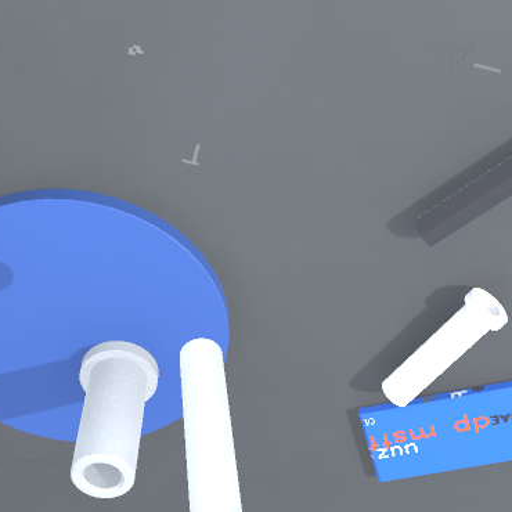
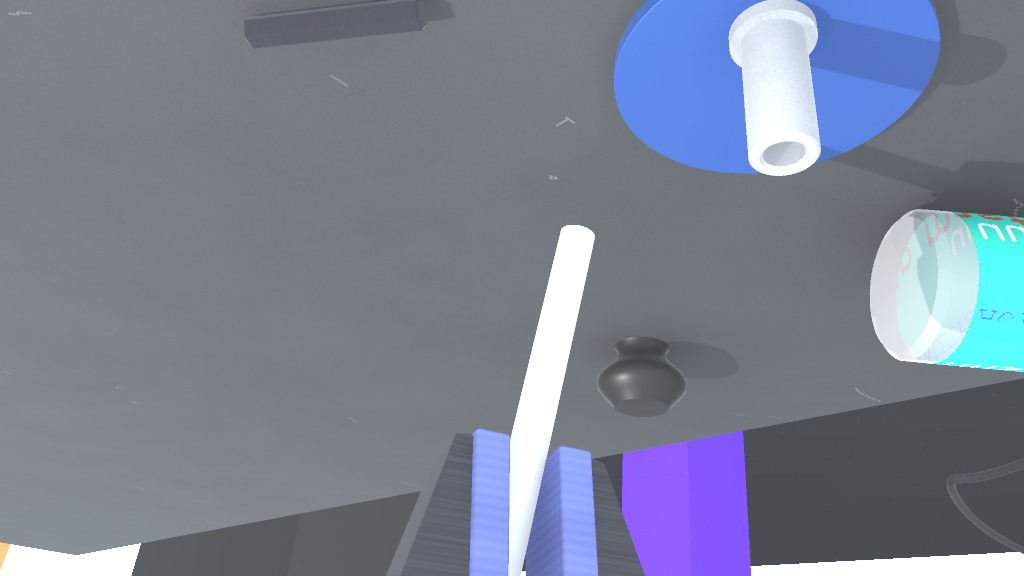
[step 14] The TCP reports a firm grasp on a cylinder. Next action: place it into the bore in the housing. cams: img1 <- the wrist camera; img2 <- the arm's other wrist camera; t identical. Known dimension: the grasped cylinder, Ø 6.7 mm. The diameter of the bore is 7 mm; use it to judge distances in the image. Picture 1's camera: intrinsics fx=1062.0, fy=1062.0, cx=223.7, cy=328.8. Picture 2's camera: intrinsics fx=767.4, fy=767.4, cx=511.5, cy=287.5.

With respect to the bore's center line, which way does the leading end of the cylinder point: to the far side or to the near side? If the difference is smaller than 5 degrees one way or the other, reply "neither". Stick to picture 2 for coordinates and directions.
neither
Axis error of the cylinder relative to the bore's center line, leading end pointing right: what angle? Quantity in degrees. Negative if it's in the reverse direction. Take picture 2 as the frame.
8.8
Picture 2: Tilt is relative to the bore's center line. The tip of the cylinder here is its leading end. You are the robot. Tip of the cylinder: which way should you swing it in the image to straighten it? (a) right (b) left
b
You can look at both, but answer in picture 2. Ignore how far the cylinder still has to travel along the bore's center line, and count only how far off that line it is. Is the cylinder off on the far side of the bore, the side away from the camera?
Yes
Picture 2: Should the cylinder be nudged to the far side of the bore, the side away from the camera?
No
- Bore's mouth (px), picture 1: x=102, y=478
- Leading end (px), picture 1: x=200, y=356
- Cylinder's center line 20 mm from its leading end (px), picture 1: x=208, y=436
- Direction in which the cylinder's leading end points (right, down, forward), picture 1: [-0.07, -0.55, 0.83]
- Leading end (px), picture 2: x=577, y=234
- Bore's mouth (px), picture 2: x=784, y=156
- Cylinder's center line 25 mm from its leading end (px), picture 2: x=550, y=351
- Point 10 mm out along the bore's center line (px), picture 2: x=789, y=205
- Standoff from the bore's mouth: 5.4 mm
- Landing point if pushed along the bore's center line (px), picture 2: x=579, y=211
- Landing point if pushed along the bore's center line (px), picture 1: x=202, y=334
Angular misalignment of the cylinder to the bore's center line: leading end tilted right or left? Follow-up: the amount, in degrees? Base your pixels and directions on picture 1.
5.3 degrees left
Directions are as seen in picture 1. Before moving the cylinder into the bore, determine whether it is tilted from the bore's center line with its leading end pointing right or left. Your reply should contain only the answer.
Left
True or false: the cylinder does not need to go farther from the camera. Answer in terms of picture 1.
False
